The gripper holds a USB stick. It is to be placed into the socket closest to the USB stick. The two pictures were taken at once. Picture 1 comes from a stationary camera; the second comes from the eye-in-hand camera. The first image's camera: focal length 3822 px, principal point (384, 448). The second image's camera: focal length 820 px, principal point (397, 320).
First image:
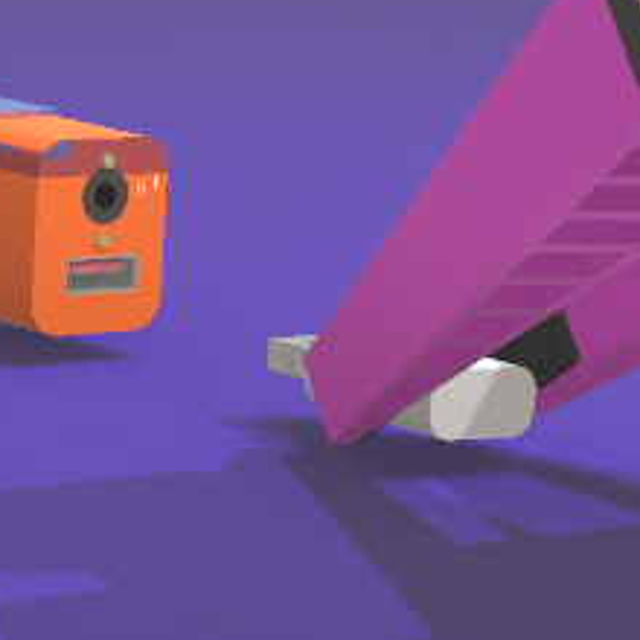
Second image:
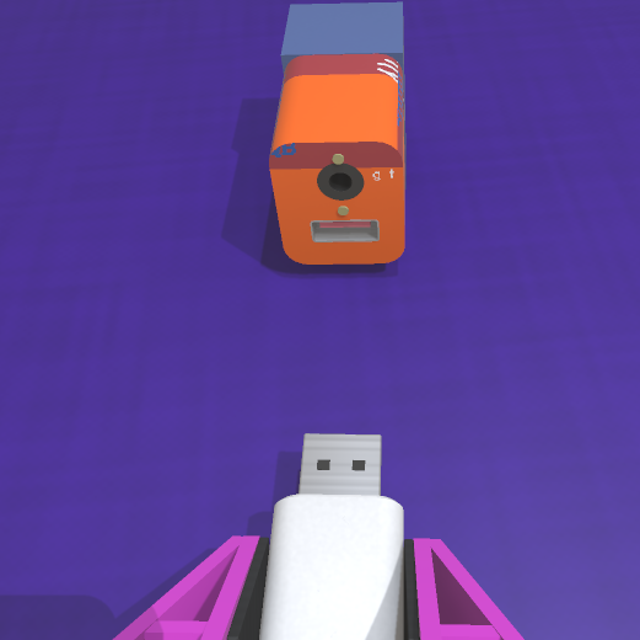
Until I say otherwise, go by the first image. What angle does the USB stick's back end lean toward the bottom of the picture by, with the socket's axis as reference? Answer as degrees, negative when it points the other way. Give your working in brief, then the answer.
Tip at (300, 352)
30 mm back along its center line: (442, 391)
If it were straight, that would be at (442, 391)
The difference has a component of 0.0 px toward the bottom of the picture
At about 7.48 px/mm, that's 0.0 / 7.48 = 0.0 mm
Its back end leans asin(0.0 / 30) = 0° that way
=> 0
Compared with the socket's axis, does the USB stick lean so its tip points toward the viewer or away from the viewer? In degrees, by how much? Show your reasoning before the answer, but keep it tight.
If it were straight, the USB stick would be seen about 41° from end-on
It's seen about 41° from end-on
Its back end leans 41 - 41 = 0°
=> 0 degrees
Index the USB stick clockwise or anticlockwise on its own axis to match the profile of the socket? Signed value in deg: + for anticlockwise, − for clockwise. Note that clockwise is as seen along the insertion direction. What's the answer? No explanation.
+3
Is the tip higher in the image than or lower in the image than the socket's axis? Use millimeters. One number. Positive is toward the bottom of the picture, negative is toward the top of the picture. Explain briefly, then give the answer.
Tip at (300, 352), socket at (101, 274)
Gap along the axis ≈ 44.9 mm
Pushed straight in, it lands at (108, 298)
Its miss has a component of 21.0 px toward the bottom of the picture
Scale that way ≈ 6.76 px/mm
Offset = 21.0 / 6.76 = 3.1 mm
=> +3.1
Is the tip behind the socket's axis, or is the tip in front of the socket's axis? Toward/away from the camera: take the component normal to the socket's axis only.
behind
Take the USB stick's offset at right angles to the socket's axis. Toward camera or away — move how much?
2.4 mm toward the camera.
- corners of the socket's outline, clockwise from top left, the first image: (68, 260), (135, 256), (133, 288), (66, 293)
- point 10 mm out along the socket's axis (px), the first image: (141, 285)
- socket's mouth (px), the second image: (345, 231)
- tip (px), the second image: (343, 441)
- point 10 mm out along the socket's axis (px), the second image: (342, 268)
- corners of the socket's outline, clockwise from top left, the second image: (311, 222), (377, 220), (378, 239), (314, 240)
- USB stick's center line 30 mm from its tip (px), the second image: (332, 632)
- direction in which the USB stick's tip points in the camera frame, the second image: [0.00, -0.74, 0.67]
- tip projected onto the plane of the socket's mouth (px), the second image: (354, 245)
